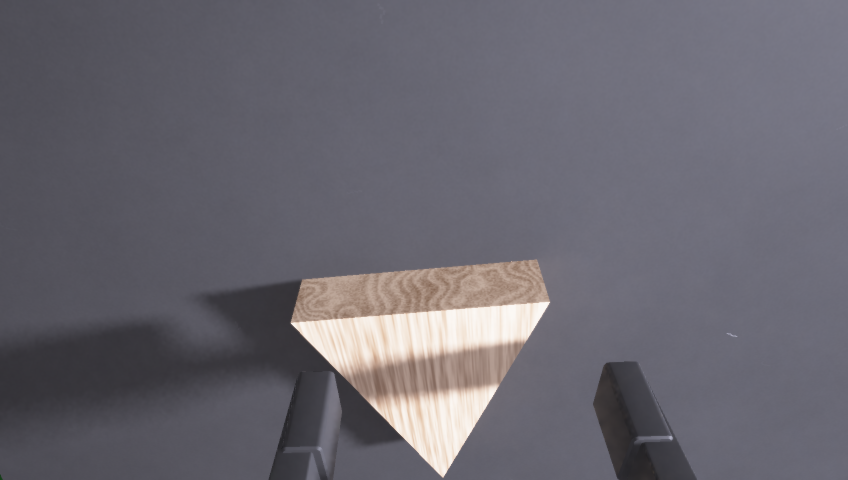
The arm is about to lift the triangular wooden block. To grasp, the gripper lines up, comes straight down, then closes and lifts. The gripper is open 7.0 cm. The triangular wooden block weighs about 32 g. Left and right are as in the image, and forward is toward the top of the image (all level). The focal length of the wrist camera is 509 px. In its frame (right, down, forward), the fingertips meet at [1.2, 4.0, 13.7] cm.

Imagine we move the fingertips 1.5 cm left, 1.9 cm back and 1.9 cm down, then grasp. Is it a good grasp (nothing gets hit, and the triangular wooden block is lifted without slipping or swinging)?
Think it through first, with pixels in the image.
Open fingertips: [304, 381] and [522, 374]
Their height above the table: 1.1 cm
Way in: clear.
The fingers overlap it by 0.7 cm from their tips.
Width at the pads: 4.6 cm
Once gripped, the pads press on it about 20° from head-on.
Weight: about 32 g
Center of mass: [427, 356], 0.8 cm horizontally from the middle of where it's gripped
The pads can hold that.
Answer: Yes
